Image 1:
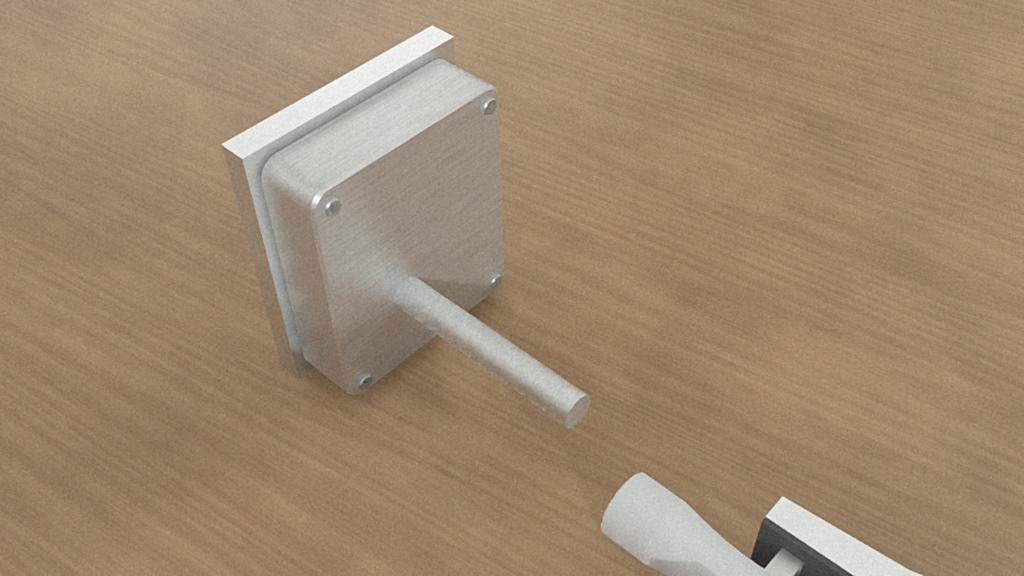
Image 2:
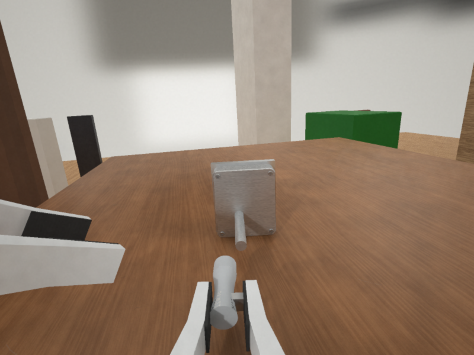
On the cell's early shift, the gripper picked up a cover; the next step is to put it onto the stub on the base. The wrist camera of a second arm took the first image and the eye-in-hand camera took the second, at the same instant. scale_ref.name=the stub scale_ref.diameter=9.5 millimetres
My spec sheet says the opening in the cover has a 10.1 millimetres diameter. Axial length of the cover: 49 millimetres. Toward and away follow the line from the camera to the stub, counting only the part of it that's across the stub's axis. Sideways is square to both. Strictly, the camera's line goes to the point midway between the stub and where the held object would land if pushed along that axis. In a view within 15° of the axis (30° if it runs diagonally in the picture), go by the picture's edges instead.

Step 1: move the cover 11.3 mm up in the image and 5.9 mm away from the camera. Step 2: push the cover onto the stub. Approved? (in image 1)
Yes. It's already straight, so go ahead.
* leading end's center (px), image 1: x=622, y=502
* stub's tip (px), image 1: x=578, y=411
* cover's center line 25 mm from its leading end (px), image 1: x=712, y=567
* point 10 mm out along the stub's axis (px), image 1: x=609, y=433
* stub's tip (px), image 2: x=241, y=245
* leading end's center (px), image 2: x=225, y=265
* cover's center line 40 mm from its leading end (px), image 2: x=223, y=306
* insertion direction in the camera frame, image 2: [-0.01, -0.27, 0.96]
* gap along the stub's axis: 24.4 mm
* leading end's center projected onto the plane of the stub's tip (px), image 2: x=225, y=247
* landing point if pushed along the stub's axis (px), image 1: x=543, y=444
